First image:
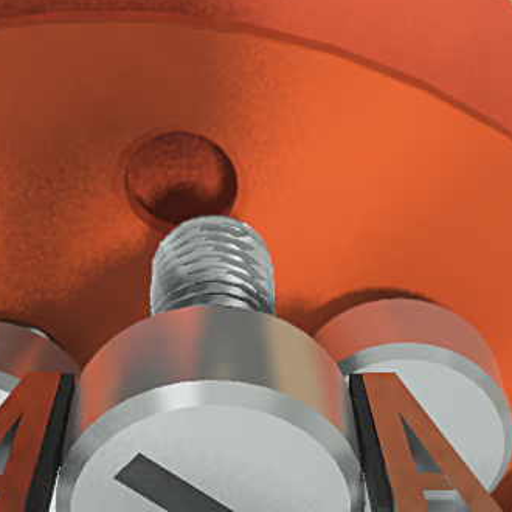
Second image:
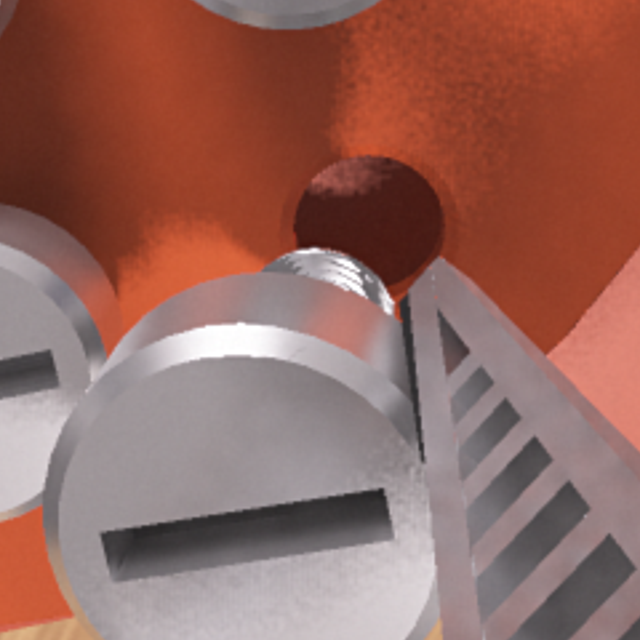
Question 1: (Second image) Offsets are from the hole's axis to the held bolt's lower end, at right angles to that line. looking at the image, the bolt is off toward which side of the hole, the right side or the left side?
the left side
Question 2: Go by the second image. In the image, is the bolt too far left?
Yes
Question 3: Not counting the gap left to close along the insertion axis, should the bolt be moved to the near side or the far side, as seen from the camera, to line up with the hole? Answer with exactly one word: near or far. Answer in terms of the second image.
near
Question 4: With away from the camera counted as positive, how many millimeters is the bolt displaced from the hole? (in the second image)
3.8 mm
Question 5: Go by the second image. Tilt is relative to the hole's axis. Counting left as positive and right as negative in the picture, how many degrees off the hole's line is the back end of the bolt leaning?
7°
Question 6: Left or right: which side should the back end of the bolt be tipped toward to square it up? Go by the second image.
Right
